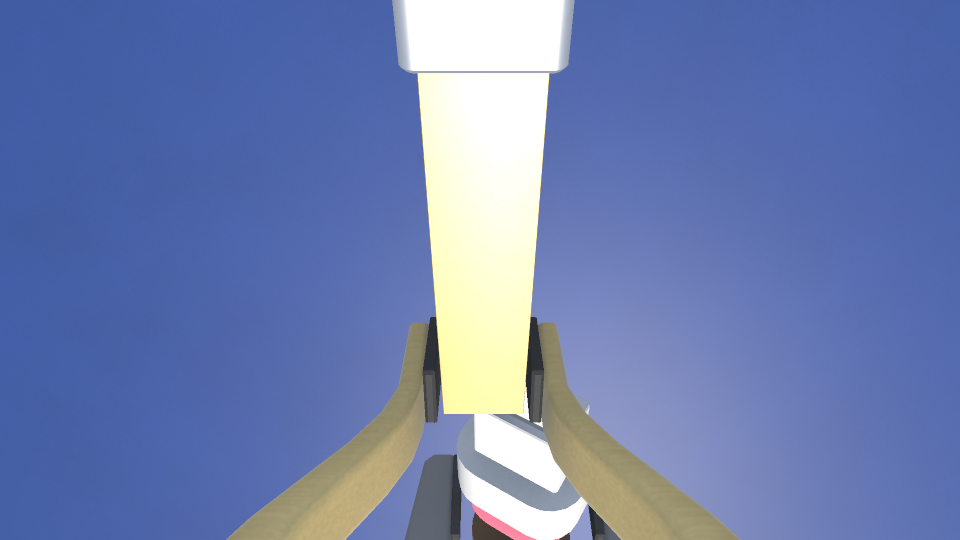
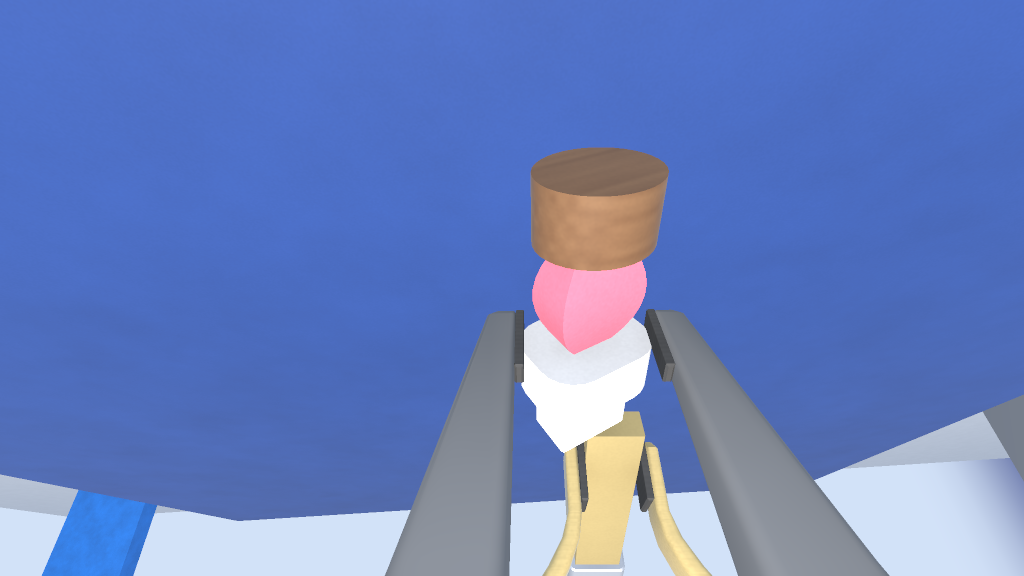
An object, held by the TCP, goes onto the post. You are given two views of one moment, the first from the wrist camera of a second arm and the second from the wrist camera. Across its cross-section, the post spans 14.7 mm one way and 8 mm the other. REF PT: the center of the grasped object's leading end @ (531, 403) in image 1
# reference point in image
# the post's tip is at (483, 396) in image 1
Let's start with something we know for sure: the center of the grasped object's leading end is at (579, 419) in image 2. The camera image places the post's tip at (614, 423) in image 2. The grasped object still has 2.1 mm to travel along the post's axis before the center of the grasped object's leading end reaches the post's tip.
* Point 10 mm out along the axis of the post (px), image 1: (483, 425)
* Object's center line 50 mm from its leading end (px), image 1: (521, 524)
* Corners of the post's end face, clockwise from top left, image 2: (584, 411), (639, 411), (645, 436), (587, 436)
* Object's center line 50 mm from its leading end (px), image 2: (592, 255)
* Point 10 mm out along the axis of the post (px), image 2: (617, 397)
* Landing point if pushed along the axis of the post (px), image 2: (578, 424)
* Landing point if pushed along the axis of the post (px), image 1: (532, 397)
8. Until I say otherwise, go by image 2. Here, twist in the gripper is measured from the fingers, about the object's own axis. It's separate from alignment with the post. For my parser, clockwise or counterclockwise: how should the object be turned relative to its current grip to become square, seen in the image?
clockwise
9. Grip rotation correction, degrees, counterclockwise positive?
-32°
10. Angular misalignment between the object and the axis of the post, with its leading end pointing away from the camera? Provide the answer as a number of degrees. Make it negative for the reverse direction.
1
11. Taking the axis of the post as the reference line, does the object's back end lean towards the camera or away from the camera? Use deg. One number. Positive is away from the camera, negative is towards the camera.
-1
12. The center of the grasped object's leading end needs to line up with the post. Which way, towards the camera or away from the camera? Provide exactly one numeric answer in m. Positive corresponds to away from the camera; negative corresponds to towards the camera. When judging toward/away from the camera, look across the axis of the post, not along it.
0.0022
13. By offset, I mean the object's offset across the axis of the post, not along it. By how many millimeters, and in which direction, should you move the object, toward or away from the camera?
2.2 mm away from the camera
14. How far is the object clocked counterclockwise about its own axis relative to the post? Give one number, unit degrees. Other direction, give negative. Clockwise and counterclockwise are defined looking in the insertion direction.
32
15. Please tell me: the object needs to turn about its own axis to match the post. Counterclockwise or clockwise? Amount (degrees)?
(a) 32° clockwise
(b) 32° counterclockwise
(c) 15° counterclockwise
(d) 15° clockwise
a
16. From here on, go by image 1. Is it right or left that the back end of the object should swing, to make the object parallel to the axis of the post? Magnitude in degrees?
0°
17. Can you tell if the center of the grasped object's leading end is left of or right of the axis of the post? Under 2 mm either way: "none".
Right
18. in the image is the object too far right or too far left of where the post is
too far right
